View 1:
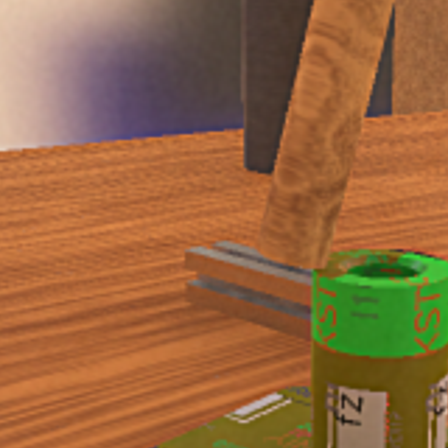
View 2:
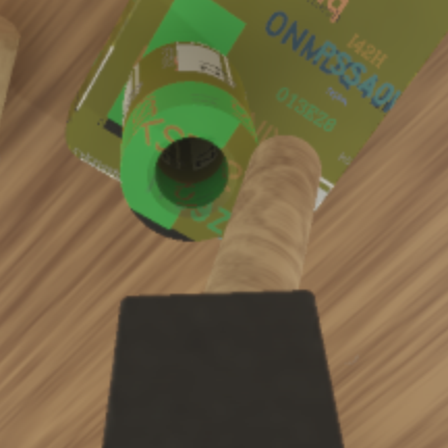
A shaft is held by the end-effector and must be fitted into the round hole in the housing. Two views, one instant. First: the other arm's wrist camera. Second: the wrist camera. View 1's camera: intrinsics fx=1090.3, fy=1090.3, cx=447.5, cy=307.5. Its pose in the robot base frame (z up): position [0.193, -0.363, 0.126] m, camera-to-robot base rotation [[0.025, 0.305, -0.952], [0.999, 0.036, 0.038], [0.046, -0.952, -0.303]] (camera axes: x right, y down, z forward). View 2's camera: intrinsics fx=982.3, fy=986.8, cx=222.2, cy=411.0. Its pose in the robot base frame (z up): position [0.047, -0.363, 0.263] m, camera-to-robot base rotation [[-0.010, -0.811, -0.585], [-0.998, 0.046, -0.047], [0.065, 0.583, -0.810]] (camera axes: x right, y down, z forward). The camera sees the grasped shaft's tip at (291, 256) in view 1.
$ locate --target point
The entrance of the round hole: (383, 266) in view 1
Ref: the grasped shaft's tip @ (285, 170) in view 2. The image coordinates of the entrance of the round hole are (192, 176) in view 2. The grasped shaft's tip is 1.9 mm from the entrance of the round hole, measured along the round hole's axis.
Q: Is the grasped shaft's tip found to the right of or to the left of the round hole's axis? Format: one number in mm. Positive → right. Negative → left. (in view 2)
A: +19.7
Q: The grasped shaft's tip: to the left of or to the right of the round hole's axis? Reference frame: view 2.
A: Right
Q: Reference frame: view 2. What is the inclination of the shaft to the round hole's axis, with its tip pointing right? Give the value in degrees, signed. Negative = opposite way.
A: +13
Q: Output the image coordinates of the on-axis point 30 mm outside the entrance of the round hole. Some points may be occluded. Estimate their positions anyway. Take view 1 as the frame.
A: (387, 128)
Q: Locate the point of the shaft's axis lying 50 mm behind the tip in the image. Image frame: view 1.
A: (348, 24)
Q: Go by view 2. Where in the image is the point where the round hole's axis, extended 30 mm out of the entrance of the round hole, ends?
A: (198, 237)
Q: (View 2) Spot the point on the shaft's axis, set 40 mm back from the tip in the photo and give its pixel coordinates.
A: (260, 259)
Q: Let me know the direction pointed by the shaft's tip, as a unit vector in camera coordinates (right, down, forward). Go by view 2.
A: [0.16, -0.60, 0.79]
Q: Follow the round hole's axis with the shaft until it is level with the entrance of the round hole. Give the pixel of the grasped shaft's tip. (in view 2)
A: (284, 166)
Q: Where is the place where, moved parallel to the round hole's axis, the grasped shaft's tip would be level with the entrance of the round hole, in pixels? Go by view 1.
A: (291, 264)
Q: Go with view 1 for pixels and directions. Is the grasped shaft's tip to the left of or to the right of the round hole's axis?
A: Left
